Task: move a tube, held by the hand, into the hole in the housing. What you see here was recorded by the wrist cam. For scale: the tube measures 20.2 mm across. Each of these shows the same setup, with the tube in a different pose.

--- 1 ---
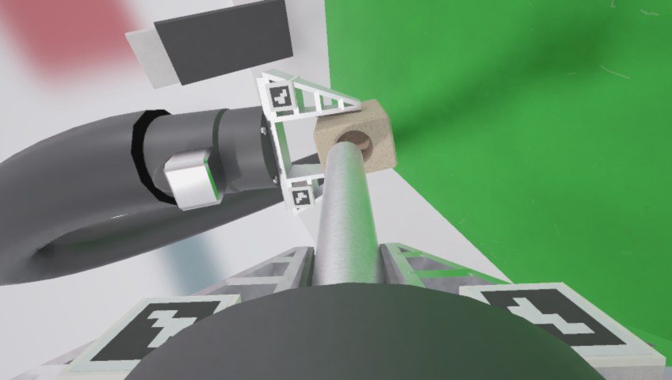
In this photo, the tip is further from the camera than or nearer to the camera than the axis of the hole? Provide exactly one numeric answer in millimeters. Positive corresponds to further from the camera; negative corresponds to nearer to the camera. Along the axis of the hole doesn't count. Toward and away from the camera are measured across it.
+0.5
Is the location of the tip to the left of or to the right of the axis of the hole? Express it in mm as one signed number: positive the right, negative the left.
-6.1
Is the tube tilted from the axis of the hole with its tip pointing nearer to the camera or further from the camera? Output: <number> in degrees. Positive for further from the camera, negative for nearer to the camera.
-1
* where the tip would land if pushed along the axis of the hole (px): (344,150)
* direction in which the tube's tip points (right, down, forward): [0.02, -0.46, 0.89]

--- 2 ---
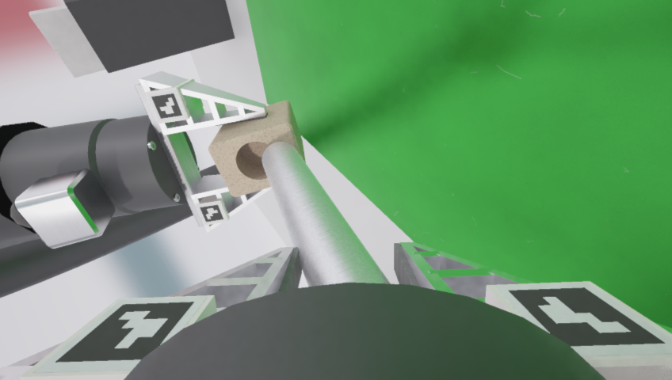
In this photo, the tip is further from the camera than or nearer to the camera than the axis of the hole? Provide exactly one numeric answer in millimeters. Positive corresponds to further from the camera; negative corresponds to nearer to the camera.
-4.5
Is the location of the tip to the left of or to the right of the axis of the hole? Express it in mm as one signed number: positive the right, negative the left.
+12.3
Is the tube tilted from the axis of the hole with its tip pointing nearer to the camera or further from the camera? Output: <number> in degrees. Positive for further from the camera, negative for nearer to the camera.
+3
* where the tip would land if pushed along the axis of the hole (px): (280,156)
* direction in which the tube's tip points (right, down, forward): [-0.35, -0.45, 0.82]

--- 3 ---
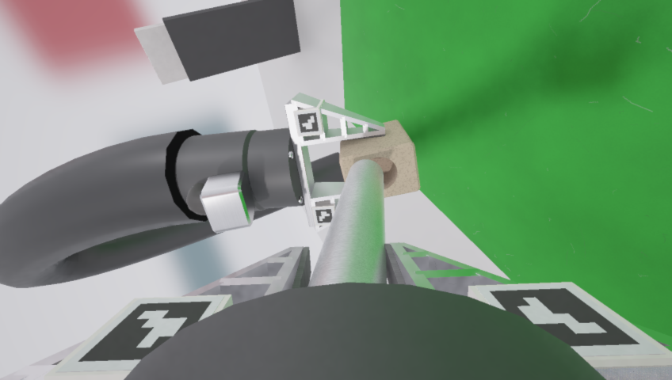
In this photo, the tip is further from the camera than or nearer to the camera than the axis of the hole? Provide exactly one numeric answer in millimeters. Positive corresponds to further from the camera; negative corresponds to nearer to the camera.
-7.1
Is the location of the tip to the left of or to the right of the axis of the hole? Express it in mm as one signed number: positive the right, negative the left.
-8.0
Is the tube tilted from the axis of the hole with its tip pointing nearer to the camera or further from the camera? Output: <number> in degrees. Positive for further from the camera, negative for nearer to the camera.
+9
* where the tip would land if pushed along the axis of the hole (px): (364,166)
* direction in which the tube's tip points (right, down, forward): [0.14, -0.34, 0.93]

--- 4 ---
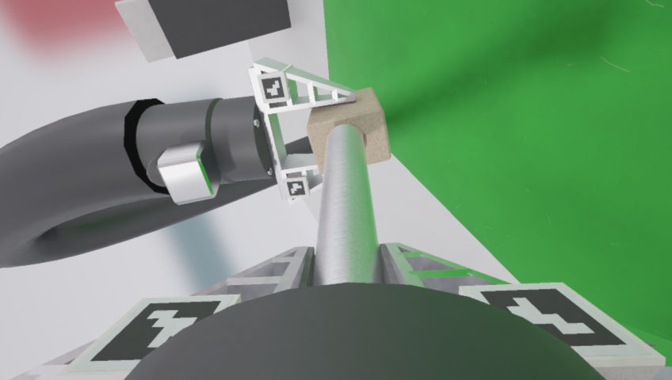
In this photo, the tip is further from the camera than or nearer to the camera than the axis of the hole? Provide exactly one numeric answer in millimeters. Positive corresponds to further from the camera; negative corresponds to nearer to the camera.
-6.3
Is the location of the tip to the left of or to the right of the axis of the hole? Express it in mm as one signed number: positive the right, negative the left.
-1.5
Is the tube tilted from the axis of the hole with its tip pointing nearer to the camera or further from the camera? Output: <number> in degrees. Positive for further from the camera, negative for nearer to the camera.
-3
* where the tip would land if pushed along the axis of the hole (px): (344,132)
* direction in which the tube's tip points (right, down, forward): [0.02, -0.56, 0.83]

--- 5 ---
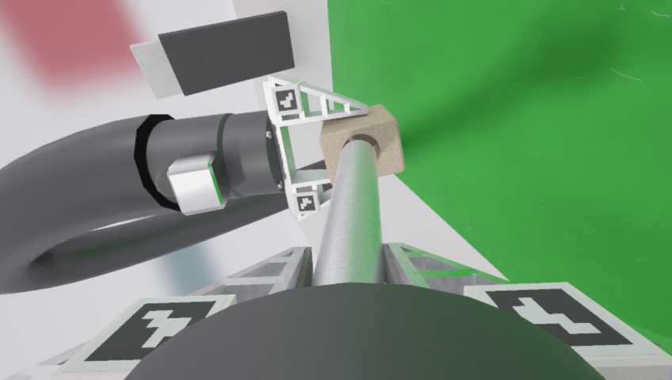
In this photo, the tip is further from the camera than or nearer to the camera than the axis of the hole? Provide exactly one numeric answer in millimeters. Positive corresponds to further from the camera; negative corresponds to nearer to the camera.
-1.0
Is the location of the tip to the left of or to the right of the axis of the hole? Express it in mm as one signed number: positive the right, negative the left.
-2.0
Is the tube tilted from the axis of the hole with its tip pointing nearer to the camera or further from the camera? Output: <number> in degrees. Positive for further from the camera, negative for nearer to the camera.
-2
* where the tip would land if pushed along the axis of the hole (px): (357,152)
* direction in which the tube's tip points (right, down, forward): [0.10, -0.46, 0.88]

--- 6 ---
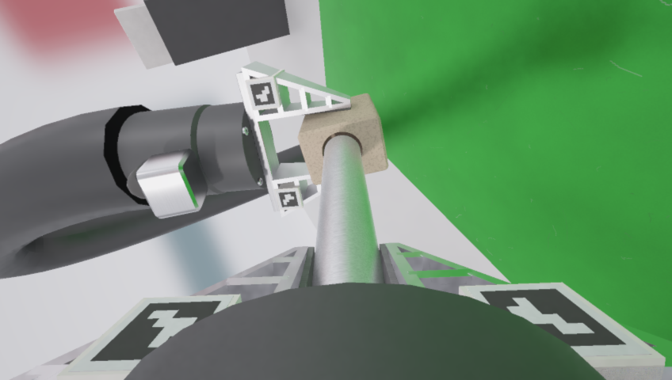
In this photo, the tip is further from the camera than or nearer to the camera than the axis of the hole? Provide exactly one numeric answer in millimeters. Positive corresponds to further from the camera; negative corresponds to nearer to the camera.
0.0
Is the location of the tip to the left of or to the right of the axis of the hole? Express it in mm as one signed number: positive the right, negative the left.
0.0
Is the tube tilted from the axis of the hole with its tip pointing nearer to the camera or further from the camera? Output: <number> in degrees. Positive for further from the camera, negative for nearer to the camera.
0
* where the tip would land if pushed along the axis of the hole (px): (342,151)
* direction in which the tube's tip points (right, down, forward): [0.00, -0.50, 0.87]

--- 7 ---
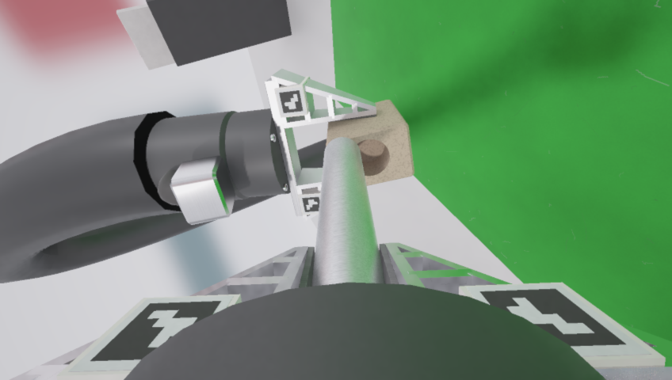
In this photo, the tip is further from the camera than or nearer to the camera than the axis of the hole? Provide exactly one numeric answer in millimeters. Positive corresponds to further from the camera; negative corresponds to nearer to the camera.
-6.0
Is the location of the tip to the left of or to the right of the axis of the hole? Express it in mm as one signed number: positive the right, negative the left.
-15.0
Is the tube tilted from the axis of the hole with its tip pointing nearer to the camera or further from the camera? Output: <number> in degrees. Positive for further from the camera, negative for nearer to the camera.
+1
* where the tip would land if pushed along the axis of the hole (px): (342,152)
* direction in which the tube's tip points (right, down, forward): [0.00, -0.48, 0.87]

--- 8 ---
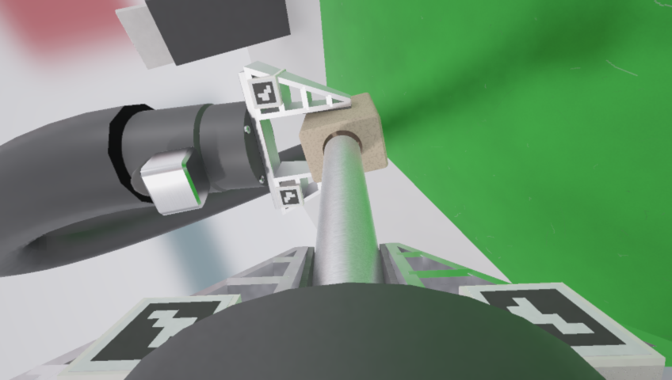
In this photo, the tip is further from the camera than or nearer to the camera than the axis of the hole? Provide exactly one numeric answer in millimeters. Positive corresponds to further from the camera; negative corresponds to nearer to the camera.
-0.1
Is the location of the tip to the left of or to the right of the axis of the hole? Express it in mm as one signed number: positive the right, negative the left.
-0.3
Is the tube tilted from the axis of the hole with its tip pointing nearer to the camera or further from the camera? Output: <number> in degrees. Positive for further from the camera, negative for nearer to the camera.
0
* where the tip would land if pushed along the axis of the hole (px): (342,149)
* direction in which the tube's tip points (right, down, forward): [0.00, -0.50, 0.87]
